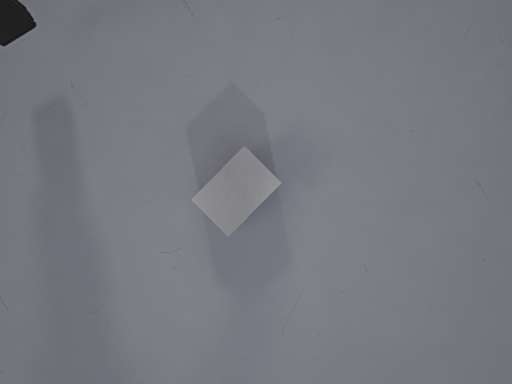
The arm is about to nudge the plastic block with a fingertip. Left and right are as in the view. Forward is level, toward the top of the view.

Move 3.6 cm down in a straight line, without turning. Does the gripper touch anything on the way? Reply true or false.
true
